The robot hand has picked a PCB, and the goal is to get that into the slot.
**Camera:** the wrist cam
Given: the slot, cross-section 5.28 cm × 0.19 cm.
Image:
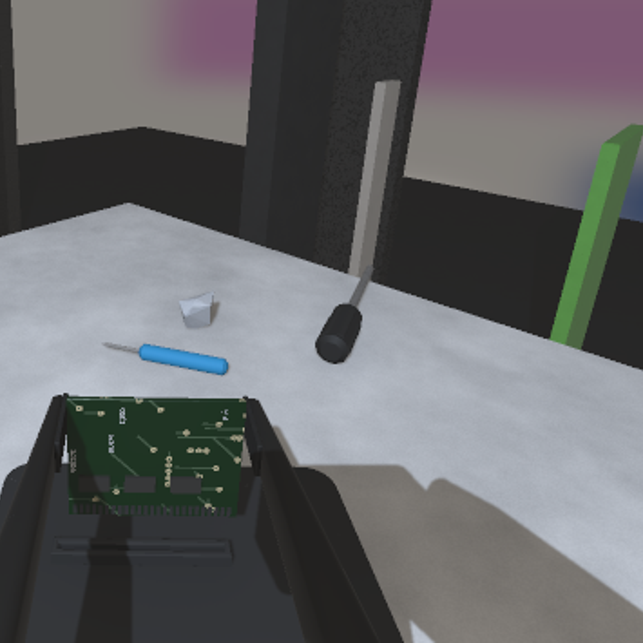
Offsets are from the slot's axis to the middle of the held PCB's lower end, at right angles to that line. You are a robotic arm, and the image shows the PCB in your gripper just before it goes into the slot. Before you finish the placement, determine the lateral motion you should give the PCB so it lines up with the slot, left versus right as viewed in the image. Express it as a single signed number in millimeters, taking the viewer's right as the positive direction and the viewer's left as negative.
-3.2 mm
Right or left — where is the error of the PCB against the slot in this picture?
Right
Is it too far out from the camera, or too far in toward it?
Too far out from the camera, 1.1 mm.
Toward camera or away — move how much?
1.1 mm toward the camera.
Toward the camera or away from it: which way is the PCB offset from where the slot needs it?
Away
